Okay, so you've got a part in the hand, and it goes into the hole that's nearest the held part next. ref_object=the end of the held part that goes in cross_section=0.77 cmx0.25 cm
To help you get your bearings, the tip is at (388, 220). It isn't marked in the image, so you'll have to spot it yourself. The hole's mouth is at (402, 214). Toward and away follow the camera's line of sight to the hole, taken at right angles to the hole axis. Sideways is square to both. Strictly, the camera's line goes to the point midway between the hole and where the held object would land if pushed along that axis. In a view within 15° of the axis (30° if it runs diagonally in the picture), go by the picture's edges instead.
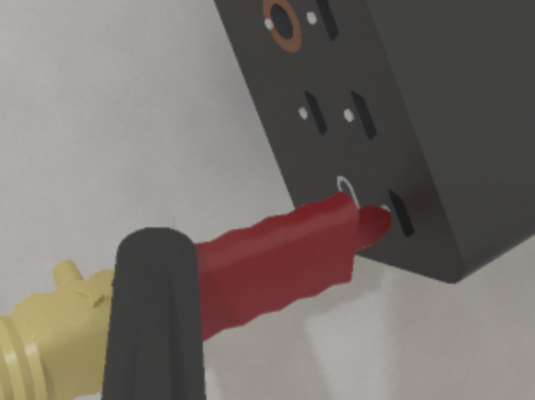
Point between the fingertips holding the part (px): (157, 288)
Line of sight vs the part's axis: 56.9°
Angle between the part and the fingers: 62.4°
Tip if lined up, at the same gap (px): (394, 218)
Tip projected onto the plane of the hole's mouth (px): (395, 216)
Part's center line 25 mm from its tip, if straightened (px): (263, 291)

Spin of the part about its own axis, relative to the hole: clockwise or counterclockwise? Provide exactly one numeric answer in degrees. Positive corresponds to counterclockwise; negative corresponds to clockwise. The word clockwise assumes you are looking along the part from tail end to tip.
-29.6

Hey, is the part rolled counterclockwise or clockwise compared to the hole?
Clockwise

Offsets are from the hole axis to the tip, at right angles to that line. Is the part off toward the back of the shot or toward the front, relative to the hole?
Toward the back

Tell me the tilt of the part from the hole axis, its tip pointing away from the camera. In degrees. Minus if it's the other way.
+6.2

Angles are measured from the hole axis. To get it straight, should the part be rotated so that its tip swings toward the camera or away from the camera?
Toward the camera

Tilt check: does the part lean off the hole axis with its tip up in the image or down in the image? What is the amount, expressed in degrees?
7.1° down

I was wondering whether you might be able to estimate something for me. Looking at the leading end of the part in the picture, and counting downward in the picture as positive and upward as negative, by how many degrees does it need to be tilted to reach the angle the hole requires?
-7.1°
